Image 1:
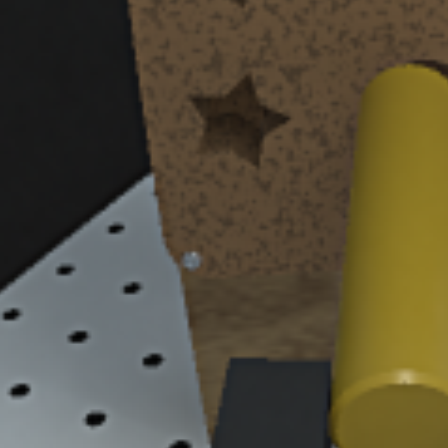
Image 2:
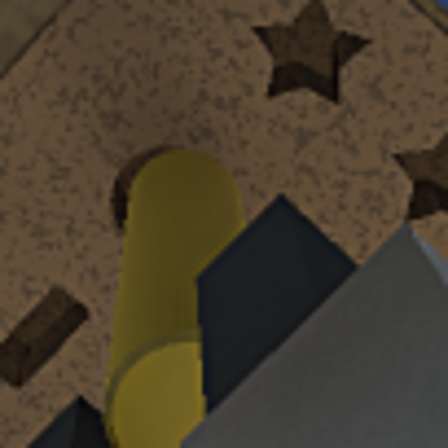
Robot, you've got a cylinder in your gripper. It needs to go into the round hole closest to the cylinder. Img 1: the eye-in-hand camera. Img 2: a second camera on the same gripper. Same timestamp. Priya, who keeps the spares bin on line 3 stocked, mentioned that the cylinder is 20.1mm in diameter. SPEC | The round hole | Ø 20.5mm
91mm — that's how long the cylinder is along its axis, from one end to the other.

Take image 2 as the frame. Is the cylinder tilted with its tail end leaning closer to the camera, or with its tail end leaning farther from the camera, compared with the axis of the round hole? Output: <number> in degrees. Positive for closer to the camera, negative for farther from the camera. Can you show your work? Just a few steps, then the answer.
Leading end at (184, 202)
50 mm back along its center line: (188, 294)
If it were straight, that would be at (177, 328)
The difference has a component of 34.0 px closer to the camera
At about 6.25 px/mm, that's 34.0 / 6.25 = 5.4 mm
Its tail end leans asin(5.4 / 50) = 6° that way, so its leading end points farther from the camera
So: 6

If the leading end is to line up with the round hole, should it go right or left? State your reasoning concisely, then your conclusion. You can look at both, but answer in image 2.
Leading end at (184, 202), round hole at (166, 203)
Gap along the axis ≈ 2.1 mm
Pushed straight in, it lands at (184, 197)
Its miss has a component of 18.0 px right
Scale that way ≈ 5.48 px/mm
Offset = 18.0 / 5.48 = 3.3 mm
So: left
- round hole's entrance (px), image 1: (423, 110)
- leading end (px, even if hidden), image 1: (409, 107)
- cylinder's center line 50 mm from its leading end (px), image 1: (407, 251)
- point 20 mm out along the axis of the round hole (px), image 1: (434, 155)
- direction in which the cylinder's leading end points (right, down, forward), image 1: [0.00, -0.56, 0.83]
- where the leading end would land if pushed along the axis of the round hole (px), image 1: (408, 103)

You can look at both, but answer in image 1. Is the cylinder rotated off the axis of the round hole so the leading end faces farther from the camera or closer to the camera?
closer
